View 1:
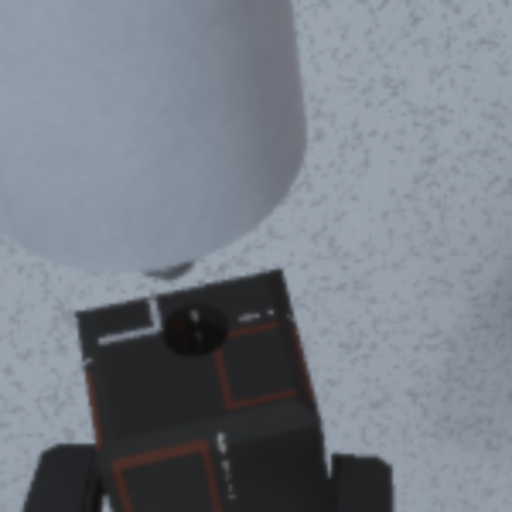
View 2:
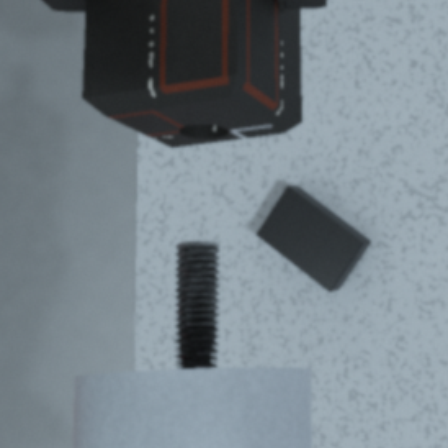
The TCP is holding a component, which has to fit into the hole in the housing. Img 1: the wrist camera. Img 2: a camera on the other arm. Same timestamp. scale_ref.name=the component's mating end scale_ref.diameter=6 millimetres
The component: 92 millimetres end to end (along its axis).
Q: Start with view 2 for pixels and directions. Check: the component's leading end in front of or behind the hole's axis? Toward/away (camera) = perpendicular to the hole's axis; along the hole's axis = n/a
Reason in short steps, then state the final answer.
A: View 2: tip at [197, 244], hole at [203, 131]
View 1: tip at [166, 259], hole at [196, 330]
Let g be the gap along the axis, d the offset away from view 2's camera, and s the offset to the right in view 2
s ≈ -0.7 mm
In view 2 it looks 15.2 mm out along the axis: 0.96 g + 0.3 d = 15.2
In view 1 it looks 7.3 mm out along the axis: 0.61 g + 0.7 d + 0.38 s = 7.3
Solving: g = 17.1 mm, d = -4.1 mm
Answer: in front
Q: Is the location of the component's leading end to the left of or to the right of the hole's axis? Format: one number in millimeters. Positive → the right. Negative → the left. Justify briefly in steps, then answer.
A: Tip at [197, 244], hole at [203, 131]
Gap along the axis ≈ 17.3 mm
Pushed straight in, it lands at [199, 122]
Its miss has a component of 4.8 px to the left
Scale that way ≈ 7.21 px/mm
Offset = 4.8 / 7.21 = 0.7 mm
Answer: -0.7
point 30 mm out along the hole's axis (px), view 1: [158, 137]
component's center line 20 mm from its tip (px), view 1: [136, 119]
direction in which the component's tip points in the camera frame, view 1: [0.01, 0.67, 0.74]
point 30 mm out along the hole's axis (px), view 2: [202, 341]
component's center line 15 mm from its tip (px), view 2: [196, 357]
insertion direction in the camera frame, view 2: [-0.04, -0.98, 0.20]
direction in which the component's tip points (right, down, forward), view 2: [-0.04, -0.98, 0.21]
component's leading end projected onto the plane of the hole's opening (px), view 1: [187, 363]
